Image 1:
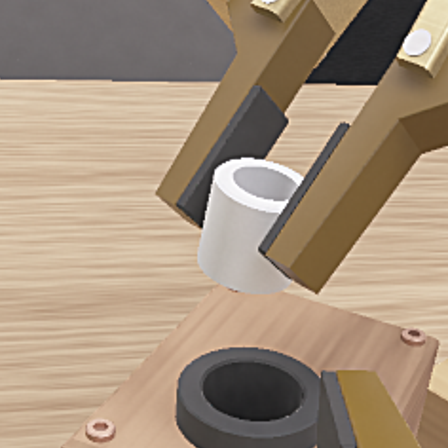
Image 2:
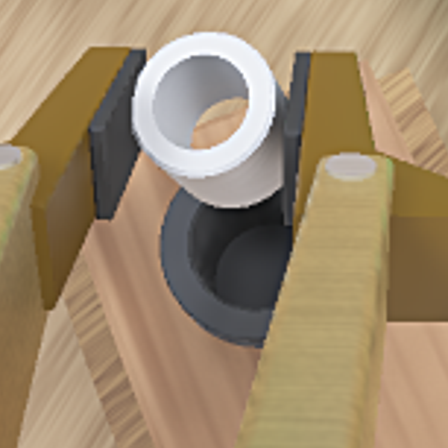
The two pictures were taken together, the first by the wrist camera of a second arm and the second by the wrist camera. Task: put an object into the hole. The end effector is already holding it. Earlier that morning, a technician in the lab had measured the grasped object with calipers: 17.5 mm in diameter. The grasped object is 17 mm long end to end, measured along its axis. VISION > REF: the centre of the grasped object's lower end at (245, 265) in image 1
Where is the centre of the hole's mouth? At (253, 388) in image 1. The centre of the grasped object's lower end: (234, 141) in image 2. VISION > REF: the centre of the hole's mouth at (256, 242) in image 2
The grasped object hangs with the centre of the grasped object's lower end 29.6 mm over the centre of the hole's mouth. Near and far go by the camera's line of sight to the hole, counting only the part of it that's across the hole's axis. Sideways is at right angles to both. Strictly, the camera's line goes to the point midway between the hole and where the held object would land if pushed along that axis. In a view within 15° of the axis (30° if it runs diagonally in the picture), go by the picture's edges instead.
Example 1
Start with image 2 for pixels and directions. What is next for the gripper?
Tilt the object's tail end 7° right, pivoting on its lower end. Move the object 0.002 m left and 0.005 m to the near side. Then slide it straight in.
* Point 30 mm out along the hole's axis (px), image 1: (269, 254)
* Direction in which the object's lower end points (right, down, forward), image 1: [-0.23, 0.74, 0.63]
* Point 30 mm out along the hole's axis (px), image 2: (231, 184)
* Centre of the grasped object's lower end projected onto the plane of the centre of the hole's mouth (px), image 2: (257, 204)
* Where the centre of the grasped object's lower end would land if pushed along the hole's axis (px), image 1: (231, 398)
